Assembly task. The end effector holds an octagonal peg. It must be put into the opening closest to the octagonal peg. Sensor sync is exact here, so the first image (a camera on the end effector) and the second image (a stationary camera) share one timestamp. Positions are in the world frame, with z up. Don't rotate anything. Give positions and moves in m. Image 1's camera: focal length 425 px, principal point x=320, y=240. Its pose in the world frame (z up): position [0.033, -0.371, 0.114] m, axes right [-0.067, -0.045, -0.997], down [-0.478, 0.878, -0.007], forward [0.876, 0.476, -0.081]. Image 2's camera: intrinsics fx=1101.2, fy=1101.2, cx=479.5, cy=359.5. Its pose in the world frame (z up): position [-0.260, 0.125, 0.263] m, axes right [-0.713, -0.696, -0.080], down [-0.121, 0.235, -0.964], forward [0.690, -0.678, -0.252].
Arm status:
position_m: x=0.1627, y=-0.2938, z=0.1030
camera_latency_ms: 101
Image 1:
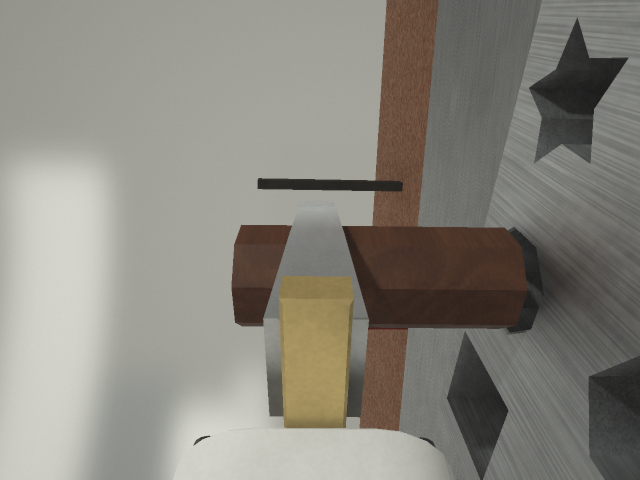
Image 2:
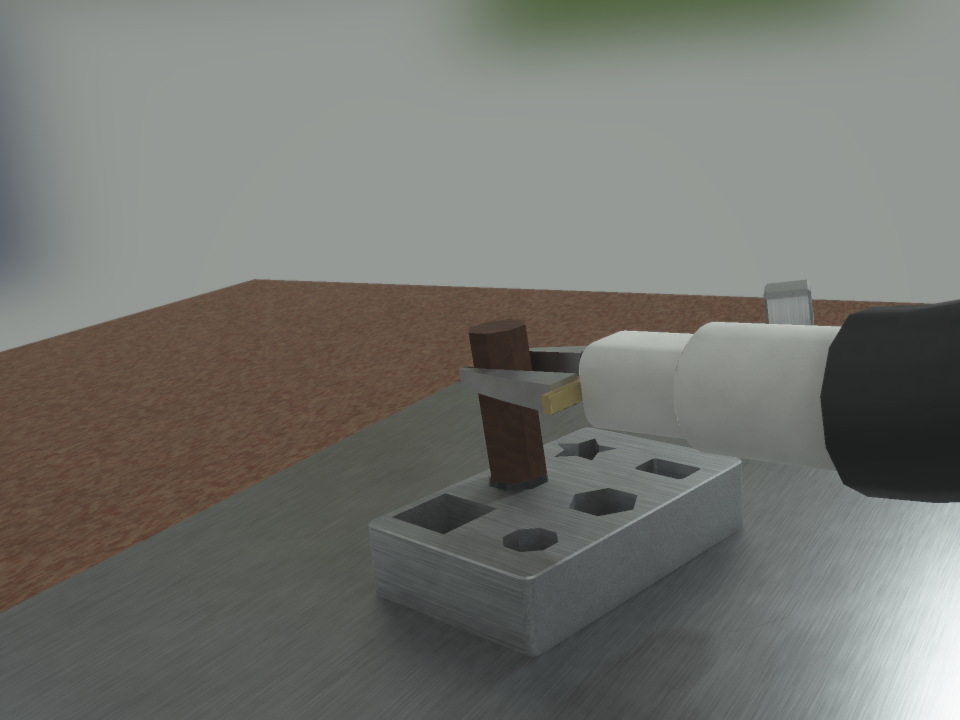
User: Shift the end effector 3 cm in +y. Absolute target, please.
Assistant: x=0.1627, y=-0.2638, z=0.1030
